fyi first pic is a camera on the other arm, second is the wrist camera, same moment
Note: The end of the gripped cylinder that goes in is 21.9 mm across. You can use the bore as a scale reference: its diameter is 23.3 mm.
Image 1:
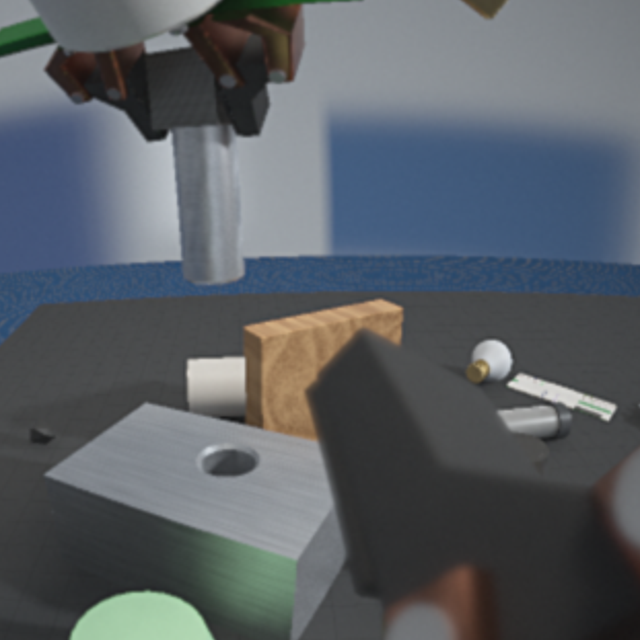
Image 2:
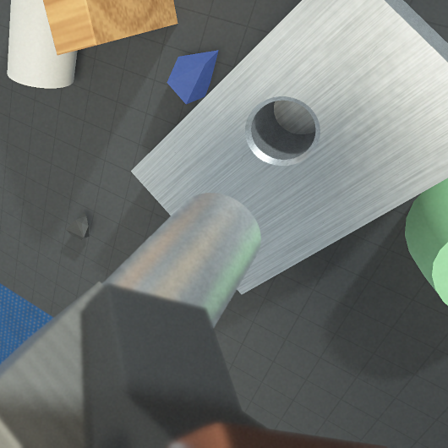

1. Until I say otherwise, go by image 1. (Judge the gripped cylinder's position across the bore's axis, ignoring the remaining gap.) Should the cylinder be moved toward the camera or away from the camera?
away from the camera
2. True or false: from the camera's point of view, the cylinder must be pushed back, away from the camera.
True
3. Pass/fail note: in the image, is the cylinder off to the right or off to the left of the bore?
Off to the left
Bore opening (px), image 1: (228, 459)
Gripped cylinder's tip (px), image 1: (213, 277)
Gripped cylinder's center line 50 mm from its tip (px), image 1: (204, 138)
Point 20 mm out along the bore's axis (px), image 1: (226, 417)
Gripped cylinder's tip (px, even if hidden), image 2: (218, 230)
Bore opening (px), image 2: (281, 132)
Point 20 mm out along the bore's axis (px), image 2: (267, 147)
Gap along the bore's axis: 79.1 mm
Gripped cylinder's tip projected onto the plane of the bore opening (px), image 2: (289, 141)
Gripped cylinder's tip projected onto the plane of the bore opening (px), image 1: (222, 464)
